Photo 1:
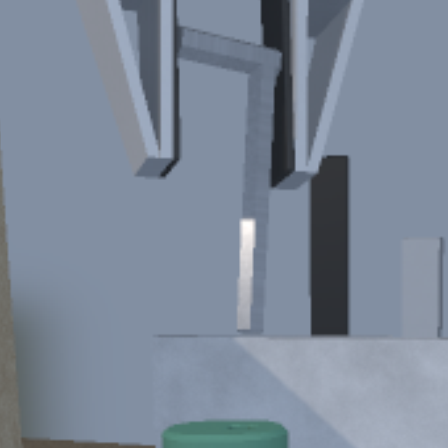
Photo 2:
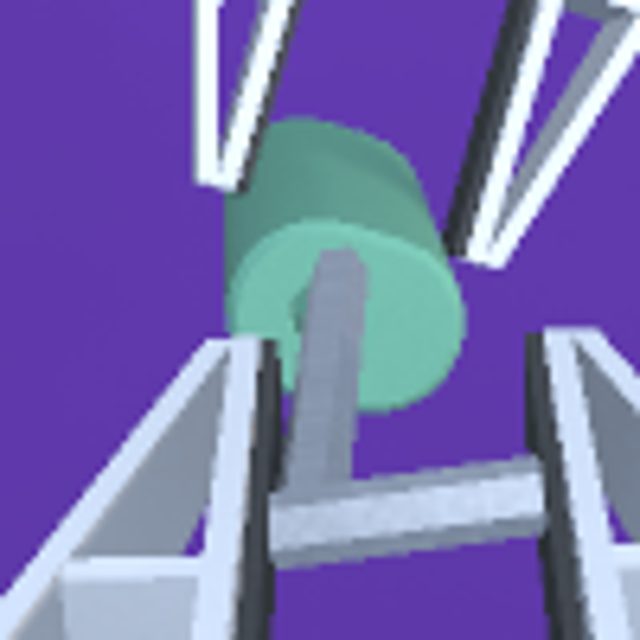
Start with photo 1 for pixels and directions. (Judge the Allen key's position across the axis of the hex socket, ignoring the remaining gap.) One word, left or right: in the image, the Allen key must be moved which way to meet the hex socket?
left
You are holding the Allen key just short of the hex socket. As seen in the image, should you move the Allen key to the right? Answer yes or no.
No
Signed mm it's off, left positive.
-1.7 mm
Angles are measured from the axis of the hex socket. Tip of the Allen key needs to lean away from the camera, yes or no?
Yes
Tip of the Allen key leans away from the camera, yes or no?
No
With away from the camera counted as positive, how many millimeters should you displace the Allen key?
7.2 mm
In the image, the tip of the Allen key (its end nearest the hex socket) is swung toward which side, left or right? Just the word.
left
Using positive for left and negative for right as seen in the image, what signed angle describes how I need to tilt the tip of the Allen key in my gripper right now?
-4°
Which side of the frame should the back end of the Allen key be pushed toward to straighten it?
Left
